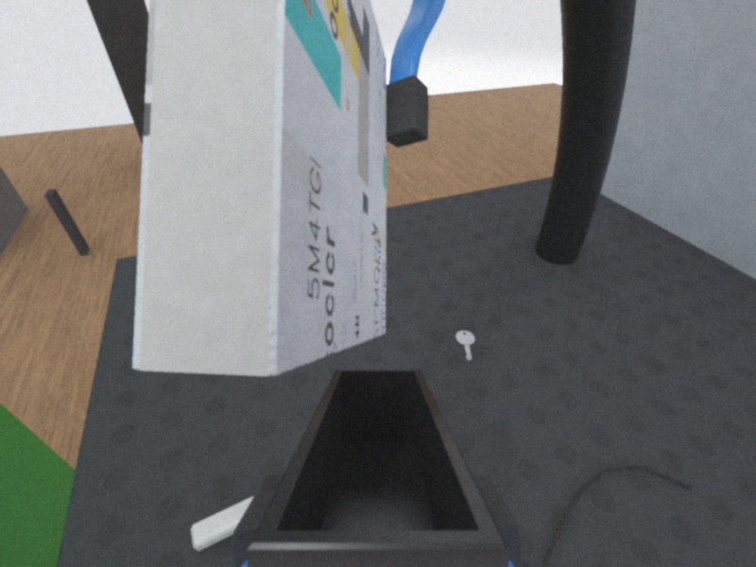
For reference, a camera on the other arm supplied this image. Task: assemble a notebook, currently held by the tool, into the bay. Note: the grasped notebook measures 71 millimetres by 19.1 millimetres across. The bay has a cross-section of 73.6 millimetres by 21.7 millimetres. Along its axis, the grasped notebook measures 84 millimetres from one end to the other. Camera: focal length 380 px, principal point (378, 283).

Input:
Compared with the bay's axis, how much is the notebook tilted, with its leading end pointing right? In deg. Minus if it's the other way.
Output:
-0.7

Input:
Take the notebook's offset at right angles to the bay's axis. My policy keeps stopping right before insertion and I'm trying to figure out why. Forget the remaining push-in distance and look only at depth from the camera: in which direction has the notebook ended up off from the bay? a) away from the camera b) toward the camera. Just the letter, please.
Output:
a

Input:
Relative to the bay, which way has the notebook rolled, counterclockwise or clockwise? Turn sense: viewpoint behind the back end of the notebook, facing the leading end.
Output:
clockwise

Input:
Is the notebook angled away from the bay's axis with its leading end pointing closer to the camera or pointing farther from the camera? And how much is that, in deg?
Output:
closer, 3.5°

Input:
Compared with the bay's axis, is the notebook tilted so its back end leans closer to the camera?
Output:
no

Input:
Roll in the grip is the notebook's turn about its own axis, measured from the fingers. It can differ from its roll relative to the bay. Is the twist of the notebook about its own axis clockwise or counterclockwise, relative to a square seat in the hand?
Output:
counterclockwise
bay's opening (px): (378, 413)
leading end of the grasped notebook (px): (311, 344)
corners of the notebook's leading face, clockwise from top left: (132, 369), (324, 332), (385, 334), (276, 376)
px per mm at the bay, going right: 4.9
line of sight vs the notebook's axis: 84.5°
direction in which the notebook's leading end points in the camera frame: [-0.01, 1.00, -0.06]
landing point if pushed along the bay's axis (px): (311, 409)
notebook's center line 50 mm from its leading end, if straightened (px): (311, 106)
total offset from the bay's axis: 14.2 mm
